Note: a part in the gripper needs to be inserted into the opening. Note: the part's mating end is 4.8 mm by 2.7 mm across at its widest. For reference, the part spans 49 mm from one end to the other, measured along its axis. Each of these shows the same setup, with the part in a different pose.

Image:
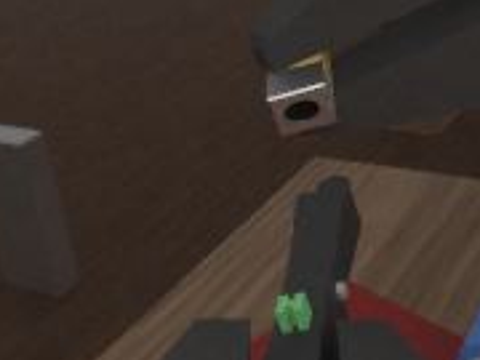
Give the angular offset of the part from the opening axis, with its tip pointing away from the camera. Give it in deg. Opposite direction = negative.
+3

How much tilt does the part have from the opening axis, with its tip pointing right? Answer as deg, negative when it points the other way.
+8

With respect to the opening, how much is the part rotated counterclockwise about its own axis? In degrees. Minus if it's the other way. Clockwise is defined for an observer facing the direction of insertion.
+1
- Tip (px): (334, 184)
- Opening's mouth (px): (301, 111)

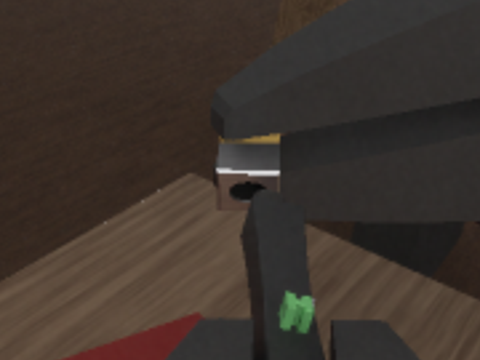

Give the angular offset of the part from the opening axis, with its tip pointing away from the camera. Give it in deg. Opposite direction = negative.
+6

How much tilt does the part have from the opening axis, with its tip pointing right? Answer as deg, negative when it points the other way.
-3

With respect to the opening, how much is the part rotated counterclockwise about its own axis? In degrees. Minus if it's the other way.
-15
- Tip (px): (269, 198)
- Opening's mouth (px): (248, 192)

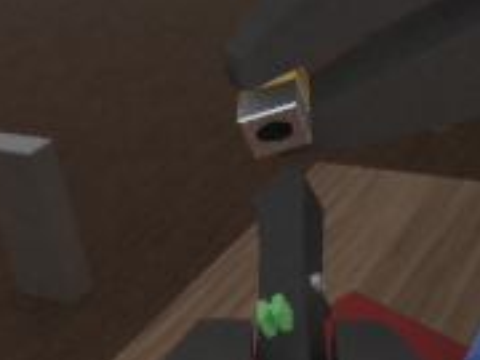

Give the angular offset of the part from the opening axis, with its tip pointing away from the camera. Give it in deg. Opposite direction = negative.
0

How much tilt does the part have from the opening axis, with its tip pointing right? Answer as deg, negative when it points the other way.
0

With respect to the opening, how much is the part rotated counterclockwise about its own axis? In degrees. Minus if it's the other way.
+8
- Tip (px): (289, 175)
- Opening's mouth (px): (274, 132)

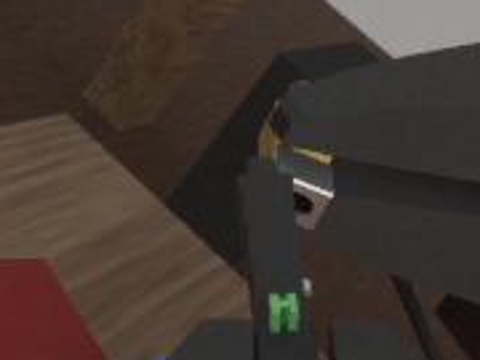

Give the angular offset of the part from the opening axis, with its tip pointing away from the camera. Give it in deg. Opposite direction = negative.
-3

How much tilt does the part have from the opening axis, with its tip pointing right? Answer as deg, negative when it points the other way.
-5

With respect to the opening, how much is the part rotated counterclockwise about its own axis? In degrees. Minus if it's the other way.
+24
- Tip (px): (260, 164)
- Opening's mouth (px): (294, 203)

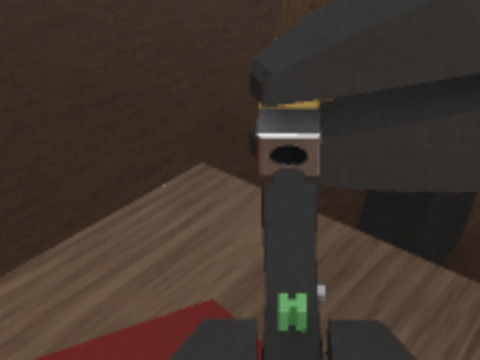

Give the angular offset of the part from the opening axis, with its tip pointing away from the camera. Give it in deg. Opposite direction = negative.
0

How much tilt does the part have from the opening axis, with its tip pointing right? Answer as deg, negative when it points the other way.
0

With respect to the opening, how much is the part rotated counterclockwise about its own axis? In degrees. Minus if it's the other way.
0
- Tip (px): (289, 175)
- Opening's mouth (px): (288, 156)

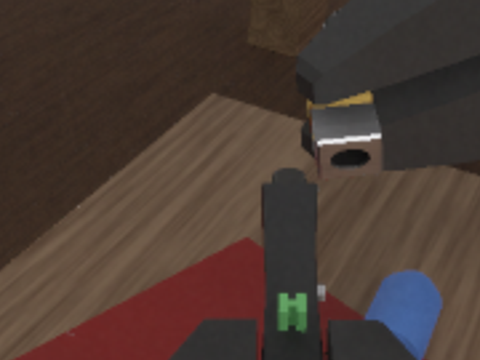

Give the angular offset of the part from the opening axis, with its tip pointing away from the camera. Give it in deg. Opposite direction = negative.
+7

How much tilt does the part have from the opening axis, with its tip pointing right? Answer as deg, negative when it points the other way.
+3

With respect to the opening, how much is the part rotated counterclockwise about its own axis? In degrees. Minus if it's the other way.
-6
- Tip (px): (289, 175)
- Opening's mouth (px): (350, 159)

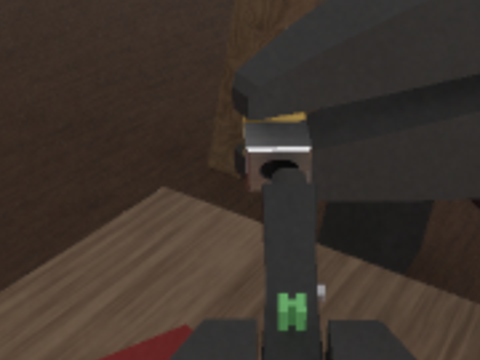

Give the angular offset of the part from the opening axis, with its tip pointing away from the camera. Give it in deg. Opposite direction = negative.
-1

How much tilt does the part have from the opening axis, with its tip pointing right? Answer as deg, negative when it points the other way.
+4

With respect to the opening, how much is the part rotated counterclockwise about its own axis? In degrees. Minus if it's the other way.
0
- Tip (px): (289, 175)
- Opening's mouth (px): (279, 170)

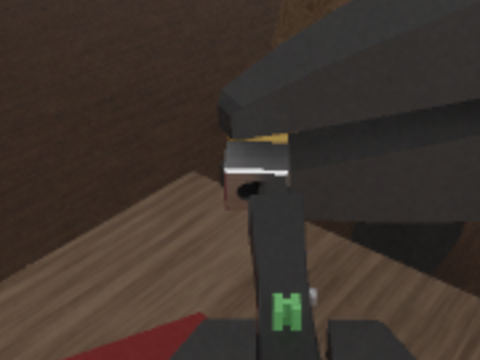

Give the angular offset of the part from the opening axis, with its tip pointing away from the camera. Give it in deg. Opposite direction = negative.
+4

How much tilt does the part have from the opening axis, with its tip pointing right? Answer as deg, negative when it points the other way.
-2

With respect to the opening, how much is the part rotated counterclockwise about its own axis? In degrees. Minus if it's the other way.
0
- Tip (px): (274, 189)
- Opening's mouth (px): (256, 192)
